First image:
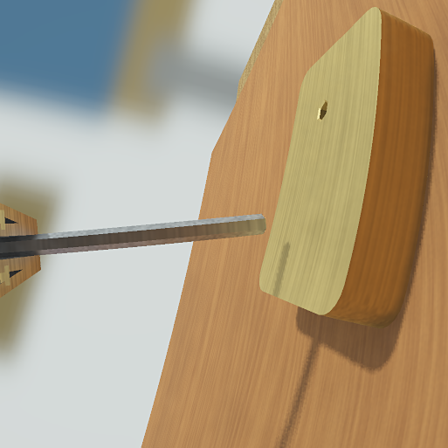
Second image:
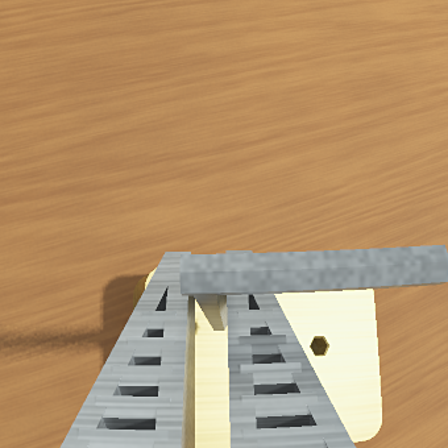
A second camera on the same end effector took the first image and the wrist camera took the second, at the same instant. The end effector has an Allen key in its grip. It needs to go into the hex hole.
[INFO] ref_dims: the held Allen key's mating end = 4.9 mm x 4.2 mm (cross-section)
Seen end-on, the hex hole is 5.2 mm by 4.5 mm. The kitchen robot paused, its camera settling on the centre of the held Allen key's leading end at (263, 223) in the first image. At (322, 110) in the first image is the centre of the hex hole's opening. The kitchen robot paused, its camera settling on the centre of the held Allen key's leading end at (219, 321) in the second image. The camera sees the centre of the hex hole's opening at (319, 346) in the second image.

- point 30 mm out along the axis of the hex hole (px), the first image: (205, 71)
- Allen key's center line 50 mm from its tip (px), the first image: (50, 243)
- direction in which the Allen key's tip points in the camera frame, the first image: [1.00, -0.09, 0.01]
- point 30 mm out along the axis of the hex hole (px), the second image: (385, 334)
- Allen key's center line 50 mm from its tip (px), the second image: (211, 300)
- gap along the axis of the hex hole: 7 mm
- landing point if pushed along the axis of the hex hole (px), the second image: (209, 324)
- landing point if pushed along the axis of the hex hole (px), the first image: (289, 231)

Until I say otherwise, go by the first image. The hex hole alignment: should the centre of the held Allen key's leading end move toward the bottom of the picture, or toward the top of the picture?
up

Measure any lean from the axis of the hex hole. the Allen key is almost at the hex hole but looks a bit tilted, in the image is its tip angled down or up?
its tip is angled up.

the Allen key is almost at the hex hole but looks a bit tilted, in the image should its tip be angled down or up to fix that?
its tip should be angled down.

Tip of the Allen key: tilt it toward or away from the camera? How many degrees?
Toward, 8°

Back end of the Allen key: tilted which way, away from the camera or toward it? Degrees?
Toward the camera, 8°

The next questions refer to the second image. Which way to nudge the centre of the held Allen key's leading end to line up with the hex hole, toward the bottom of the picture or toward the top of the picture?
down

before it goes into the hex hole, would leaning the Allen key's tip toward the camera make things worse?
no

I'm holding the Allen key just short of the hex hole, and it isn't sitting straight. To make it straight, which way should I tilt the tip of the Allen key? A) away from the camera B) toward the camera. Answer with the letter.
B
